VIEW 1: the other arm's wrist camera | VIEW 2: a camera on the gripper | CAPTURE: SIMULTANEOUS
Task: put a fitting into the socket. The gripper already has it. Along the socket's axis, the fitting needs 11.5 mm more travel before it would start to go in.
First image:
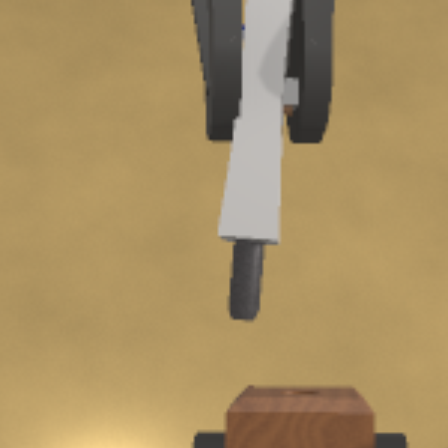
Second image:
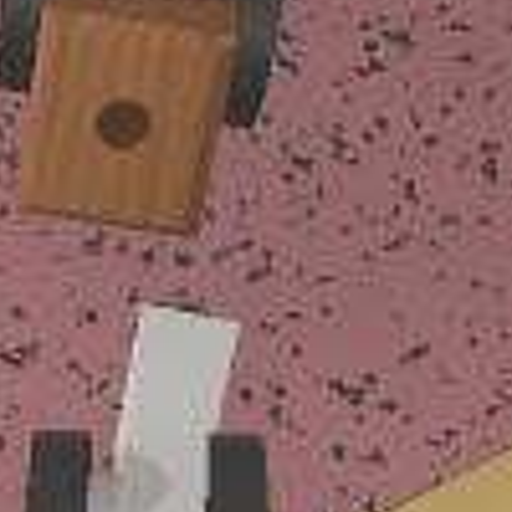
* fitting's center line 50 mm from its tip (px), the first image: [266, 44]
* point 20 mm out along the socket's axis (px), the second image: [119, 195]
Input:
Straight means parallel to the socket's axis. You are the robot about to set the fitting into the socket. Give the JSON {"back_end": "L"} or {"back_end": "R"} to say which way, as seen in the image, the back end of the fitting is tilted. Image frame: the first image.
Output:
{"back_end": "R"}
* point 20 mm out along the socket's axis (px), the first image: [300, 269]
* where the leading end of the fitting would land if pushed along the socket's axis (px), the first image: [242, 383]
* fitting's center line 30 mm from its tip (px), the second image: [165, 458]
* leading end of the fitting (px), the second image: [186, 318]
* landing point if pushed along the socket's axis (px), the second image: [185, 272]
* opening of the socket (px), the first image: [300, 392]
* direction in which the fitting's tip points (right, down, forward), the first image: [-0.09, 1.00, 0.01]
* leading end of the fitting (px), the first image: [242, 320]
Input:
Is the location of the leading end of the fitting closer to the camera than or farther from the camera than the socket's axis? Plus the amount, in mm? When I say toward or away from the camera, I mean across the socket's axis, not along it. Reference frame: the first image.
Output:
farther, 17.9 mm
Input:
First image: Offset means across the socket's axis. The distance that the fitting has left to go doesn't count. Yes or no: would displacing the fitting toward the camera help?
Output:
Yes
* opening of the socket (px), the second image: [123, 124]
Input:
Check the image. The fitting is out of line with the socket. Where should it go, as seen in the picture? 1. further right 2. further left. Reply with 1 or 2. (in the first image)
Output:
1
